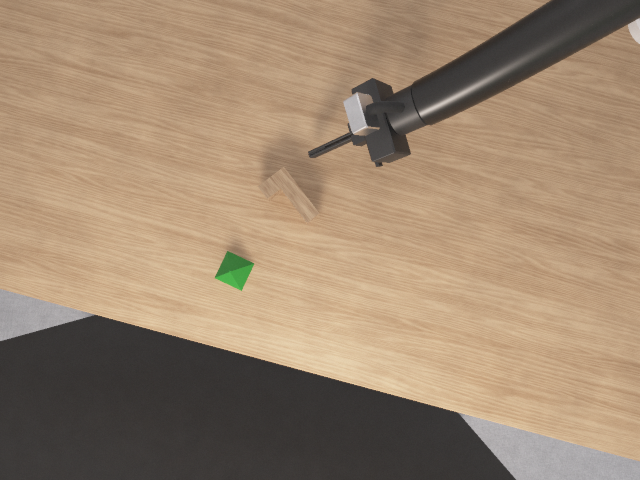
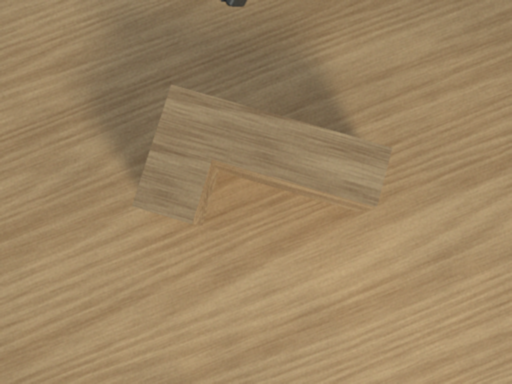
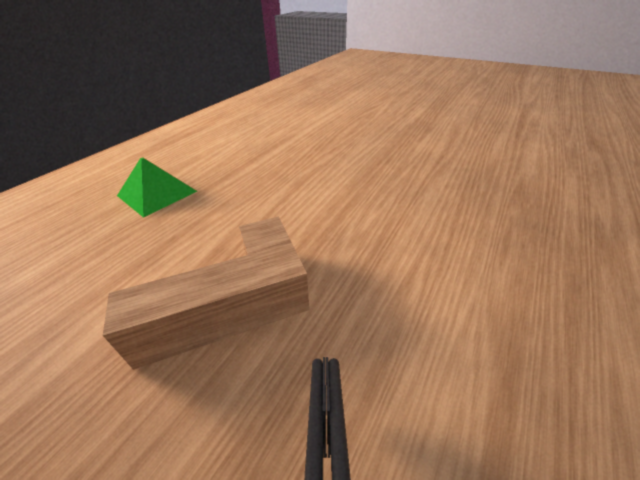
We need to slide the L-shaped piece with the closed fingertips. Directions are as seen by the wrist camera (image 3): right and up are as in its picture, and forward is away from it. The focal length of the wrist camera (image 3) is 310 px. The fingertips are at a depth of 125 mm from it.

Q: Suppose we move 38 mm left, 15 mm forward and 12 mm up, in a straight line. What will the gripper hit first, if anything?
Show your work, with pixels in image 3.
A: Path of the gripper's tip: (325, 375) to (239, 334)
Height above the table: 19 mm to 19 mm
Nothing is in the way.
Answer: Nothing

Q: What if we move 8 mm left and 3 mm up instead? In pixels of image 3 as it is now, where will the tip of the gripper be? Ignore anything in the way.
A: (305, 367)

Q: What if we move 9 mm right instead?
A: (348, 375)

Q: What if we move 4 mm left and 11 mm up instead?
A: (314, 347)
